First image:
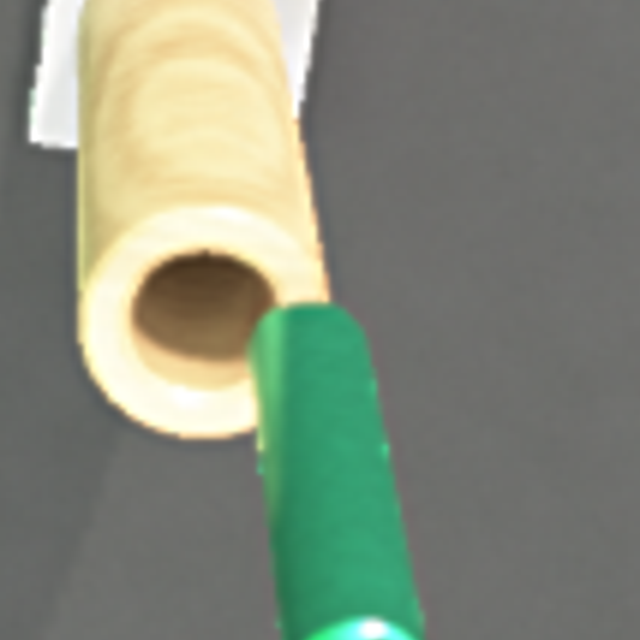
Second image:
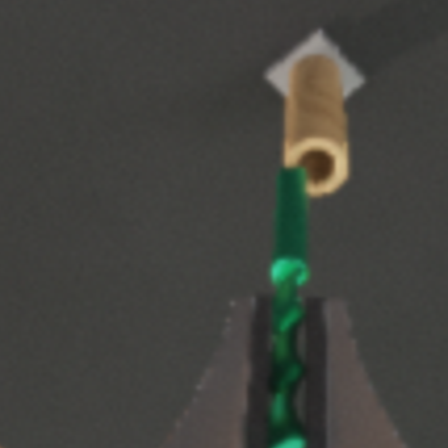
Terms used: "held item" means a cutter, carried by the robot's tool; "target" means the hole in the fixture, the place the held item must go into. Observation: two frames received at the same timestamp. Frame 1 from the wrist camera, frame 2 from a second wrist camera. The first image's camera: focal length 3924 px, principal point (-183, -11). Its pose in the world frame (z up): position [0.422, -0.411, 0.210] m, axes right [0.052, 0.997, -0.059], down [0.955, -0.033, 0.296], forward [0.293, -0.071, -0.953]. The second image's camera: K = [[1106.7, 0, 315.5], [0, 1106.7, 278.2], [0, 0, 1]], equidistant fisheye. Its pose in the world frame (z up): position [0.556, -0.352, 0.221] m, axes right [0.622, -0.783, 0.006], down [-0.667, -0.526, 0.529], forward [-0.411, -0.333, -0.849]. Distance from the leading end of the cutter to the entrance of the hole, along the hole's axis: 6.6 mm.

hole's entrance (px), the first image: (205, 326)
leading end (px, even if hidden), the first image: (307, 350)
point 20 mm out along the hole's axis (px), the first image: (223, 513)
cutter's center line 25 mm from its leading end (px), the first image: (347, 608)
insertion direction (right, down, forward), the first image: [0.06, -0.30, 0.95]
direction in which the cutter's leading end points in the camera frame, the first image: [0.06, -0.30, 0.95]
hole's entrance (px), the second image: (316, 167)
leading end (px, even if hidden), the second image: (292, 176)
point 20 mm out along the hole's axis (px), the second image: (317, 222)
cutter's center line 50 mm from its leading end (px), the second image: (287, 347)
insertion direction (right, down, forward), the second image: [-0.01, -0.53, 0.85]
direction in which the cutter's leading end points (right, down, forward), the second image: [-0.01, -0.53, 0.85]
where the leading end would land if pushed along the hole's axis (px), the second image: (292, 159)
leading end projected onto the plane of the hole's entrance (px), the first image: (298, 293)
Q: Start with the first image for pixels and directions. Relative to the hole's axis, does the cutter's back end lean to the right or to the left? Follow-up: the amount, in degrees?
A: 0 degrees
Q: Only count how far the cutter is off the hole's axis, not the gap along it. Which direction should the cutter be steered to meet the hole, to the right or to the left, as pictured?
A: It should be steered to the left.
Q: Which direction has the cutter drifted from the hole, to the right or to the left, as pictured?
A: It has drifted to the right.
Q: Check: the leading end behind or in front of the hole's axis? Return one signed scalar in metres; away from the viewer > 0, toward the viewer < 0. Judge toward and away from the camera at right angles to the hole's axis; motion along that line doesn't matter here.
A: -0.0010
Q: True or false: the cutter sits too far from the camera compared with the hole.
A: False
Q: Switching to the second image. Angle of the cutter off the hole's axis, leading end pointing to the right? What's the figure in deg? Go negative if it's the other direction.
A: 0
